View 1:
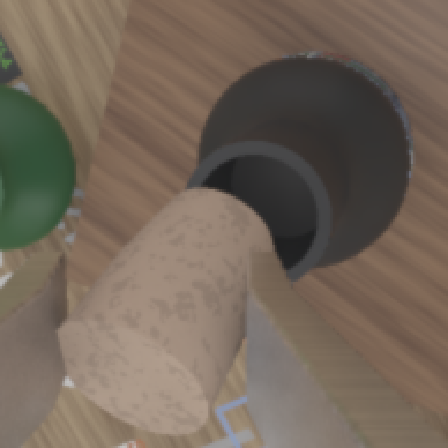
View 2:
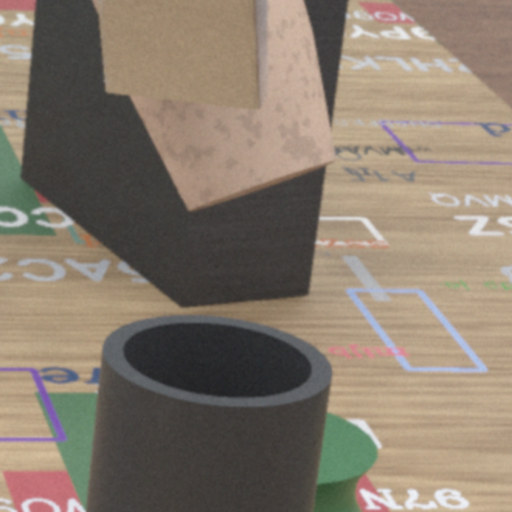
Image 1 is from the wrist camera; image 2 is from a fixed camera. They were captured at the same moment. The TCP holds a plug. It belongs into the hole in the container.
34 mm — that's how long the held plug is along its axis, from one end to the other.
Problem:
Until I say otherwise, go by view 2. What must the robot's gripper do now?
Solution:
Tilt the plug's rear end 26° right and 21° closer to the camera, pivoting on its leading end. Move the plug 0.0031 m left and 0.0006 m closer to the camera. Then slide it straight in.
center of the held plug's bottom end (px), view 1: (219, 232)
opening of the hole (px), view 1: (255, 217)
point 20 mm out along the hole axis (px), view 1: (233, 241)
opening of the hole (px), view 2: (217, 358)
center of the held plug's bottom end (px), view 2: (262, 186)
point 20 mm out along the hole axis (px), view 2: (234, 220)
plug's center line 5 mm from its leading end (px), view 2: (250, 150)
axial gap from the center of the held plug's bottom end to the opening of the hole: 0.0249 m
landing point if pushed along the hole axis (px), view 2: (240, 360)
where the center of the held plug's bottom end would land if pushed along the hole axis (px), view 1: (249, 202)
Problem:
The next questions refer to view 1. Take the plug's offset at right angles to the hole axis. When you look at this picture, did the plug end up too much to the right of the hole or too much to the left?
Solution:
left
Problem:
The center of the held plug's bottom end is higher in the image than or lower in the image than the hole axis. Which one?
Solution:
higher
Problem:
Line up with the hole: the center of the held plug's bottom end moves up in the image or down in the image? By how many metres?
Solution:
down, 0.0029 m
